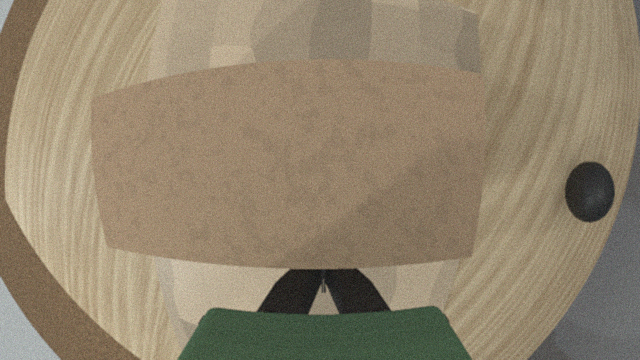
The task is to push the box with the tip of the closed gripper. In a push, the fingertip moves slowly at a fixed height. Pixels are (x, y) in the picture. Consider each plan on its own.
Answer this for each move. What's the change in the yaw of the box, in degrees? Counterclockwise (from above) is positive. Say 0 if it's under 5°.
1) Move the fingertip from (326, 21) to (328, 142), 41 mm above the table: -11
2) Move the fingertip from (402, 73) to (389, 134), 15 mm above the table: -19
